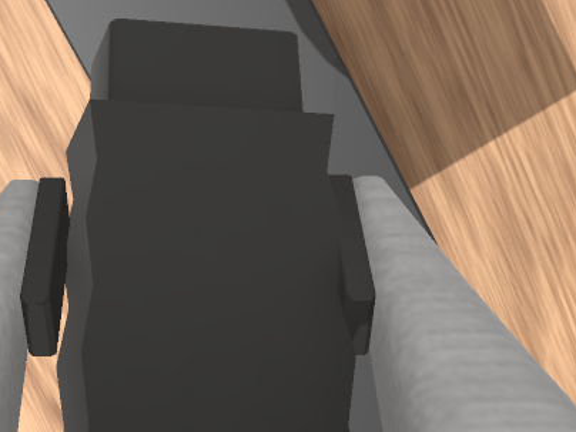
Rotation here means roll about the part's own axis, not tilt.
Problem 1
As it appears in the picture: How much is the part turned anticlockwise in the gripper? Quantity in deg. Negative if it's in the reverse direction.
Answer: -14

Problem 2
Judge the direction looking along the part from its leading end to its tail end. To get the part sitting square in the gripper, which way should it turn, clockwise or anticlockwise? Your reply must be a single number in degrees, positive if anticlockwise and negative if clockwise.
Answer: -14

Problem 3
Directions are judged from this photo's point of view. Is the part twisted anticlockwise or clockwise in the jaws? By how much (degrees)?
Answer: 14° clockwise

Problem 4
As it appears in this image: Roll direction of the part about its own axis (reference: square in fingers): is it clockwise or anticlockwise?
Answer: clockwise
